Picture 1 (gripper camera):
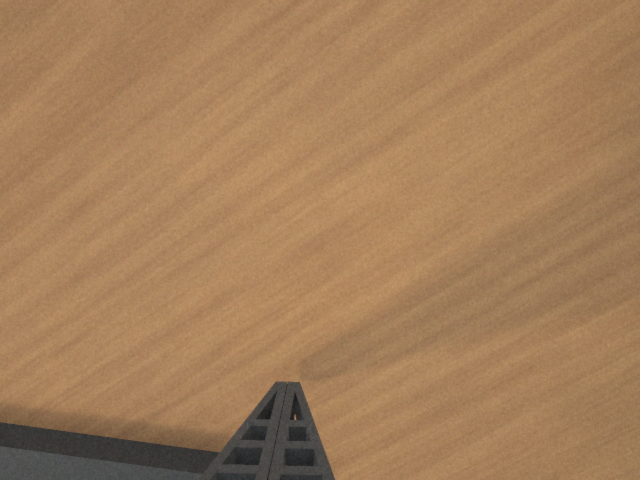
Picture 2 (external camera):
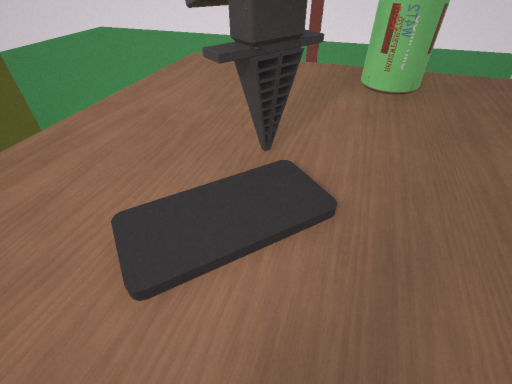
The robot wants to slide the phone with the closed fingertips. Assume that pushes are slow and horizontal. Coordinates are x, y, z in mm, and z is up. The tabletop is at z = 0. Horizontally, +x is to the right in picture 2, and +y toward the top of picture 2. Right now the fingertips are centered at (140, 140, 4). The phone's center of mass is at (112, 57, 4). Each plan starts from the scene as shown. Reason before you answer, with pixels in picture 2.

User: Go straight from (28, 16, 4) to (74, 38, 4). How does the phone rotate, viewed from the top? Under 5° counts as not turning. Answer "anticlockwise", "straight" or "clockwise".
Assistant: Center of mass: (228, 214)
Path: (73, 265) to (165, 235)
The line of the push goes through the center of mass.
That leaves almost no lever to turn it.
Answer: straight

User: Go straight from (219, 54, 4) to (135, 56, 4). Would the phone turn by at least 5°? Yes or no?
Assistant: Center of mass: (228, 214)
Path: (389, 216) to (262, 214)
The line of the push goes through the center of mass.
The fingertip meets that side 49° from head-on, so it slides along it, and the force ends up right of the center of mass.
That turns it counterclockwise.
Answer: Yes
